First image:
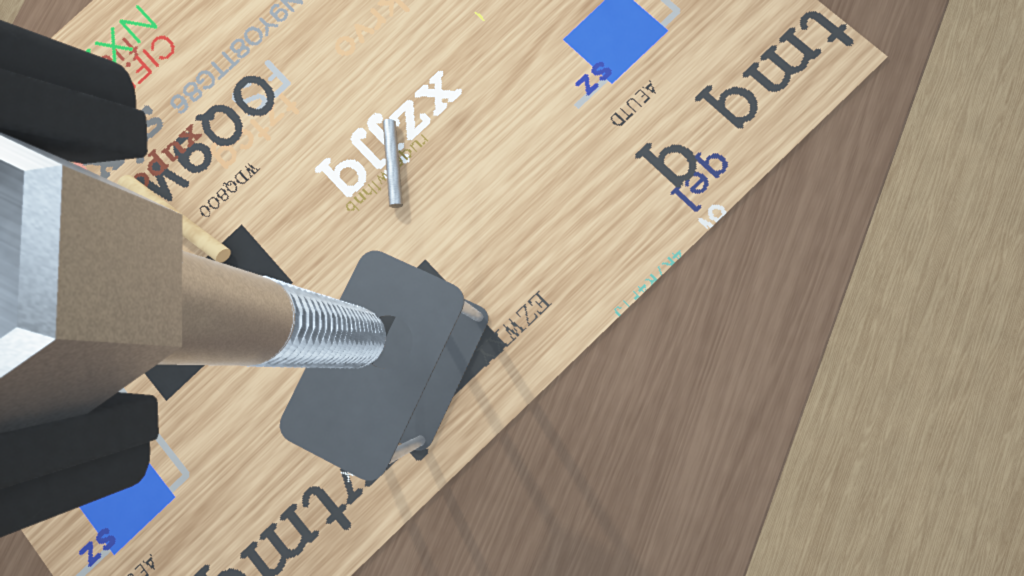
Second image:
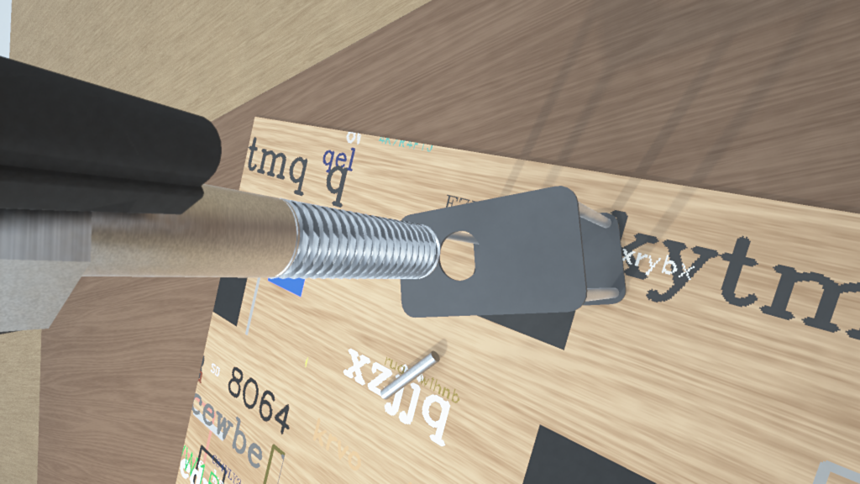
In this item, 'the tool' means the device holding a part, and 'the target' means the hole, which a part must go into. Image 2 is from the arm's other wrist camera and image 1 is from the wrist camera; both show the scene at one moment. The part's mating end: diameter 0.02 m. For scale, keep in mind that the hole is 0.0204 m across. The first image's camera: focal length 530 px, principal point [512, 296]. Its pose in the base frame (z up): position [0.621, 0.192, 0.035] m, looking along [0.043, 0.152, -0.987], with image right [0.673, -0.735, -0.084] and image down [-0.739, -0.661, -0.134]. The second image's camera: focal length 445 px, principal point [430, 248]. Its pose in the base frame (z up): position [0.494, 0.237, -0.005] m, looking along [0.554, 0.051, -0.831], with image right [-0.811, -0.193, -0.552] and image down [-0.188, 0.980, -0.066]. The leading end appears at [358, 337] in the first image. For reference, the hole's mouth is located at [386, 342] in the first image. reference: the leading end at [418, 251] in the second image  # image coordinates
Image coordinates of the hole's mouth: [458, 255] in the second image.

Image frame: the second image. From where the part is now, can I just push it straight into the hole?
Yes. It's lined up and straight, so guide it straight in.
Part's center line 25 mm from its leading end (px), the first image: [324, 332]
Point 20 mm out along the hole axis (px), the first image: [368, 339]
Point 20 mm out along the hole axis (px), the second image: [431, 252]
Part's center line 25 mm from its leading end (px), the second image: [371, 247]
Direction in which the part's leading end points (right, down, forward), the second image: [0.55, 0.06, 0.83]
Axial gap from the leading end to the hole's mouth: 28.9 mm
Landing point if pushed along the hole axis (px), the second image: [459, 255]
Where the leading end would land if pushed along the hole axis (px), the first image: [386, 342]
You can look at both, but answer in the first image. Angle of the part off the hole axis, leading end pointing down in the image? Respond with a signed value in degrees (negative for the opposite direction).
0
